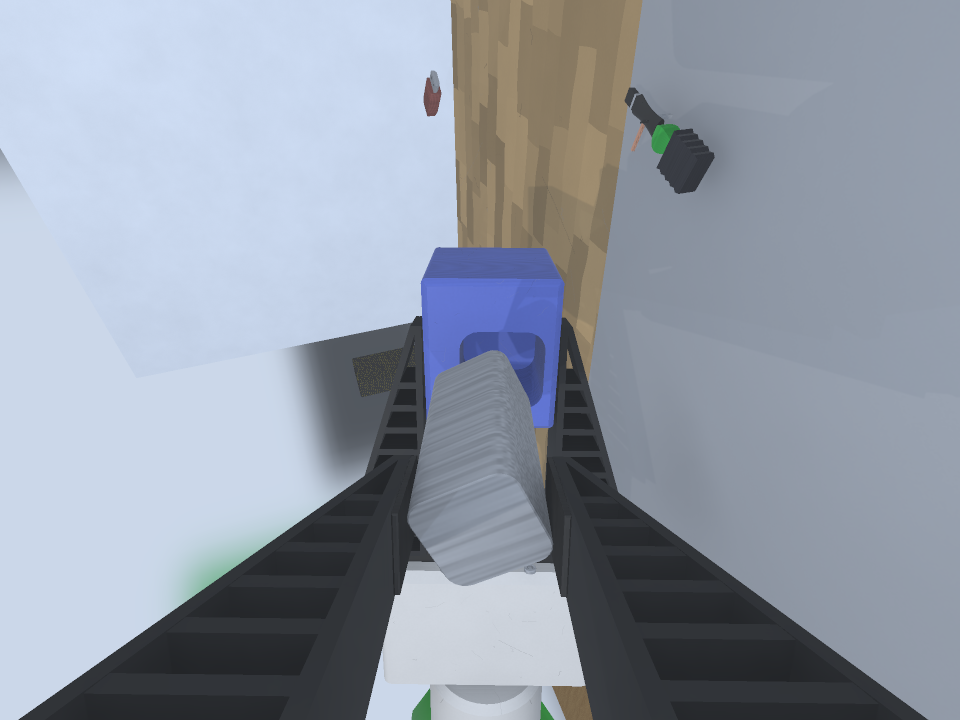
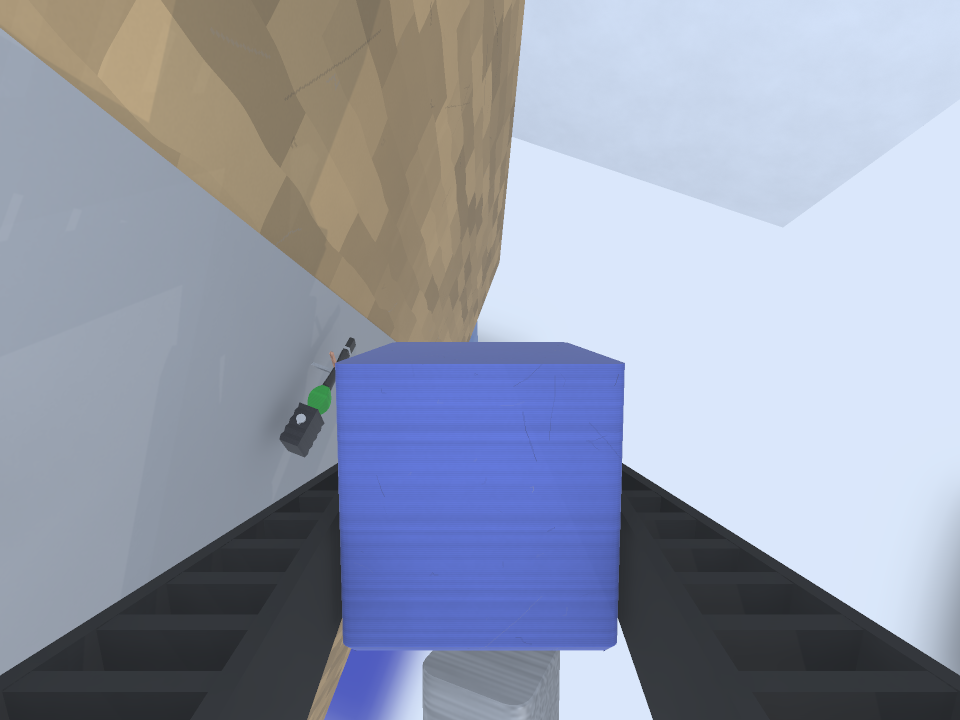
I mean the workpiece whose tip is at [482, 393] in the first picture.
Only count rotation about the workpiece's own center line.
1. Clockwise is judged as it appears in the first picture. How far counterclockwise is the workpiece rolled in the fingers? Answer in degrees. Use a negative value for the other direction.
27
